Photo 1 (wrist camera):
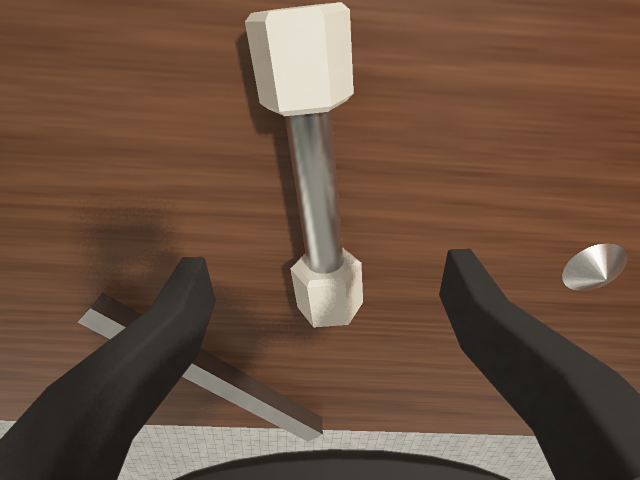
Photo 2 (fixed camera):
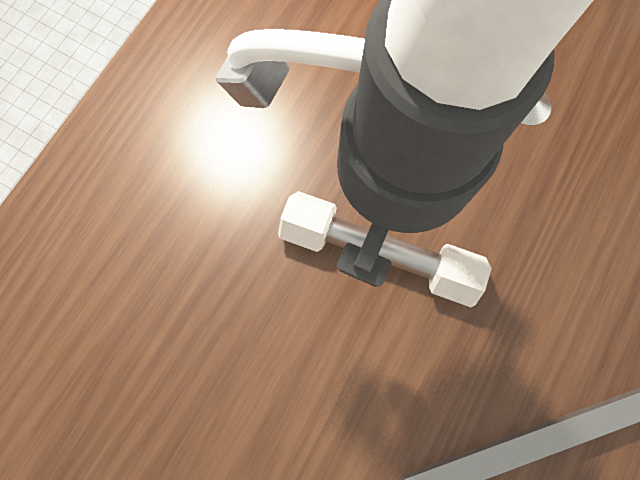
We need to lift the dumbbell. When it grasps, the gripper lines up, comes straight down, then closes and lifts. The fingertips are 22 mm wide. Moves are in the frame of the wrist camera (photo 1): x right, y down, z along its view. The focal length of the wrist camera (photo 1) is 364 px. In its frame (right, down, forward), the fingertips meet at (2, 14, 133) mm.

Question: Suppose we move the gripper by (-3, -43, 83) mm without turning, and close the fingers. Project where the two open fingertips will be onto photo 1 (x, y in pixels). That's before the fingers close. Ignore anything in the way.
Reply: (247, 193) and (390, 188)

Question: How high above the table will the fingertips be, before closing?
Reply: 15 mm

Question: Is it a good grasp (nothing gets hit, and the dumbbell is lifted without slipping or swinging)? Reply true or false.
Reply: true

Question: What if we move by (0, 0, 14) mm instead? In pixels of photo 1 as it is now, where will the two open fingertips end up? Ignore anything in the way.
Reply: (221, 276) and (431, 270)

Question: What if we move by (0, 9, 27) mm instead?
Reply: (228, 295) and (422, 290)

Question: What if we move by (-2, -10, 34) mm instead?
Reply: (229, 251) and (414, 246)

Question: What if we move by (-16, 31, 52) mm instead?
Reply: (209, 329) and (375, 324)

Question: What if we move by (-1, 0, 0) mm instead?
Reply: (208, 280) and (441, 274)

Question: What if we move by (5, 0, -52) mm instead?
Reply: (163, 307) and (546, 296)

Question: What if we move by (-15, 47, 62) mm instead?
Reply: (216, 356) and (375, 352)

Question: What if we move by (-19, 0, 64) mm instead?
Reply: (212, 267) and (368, 262)
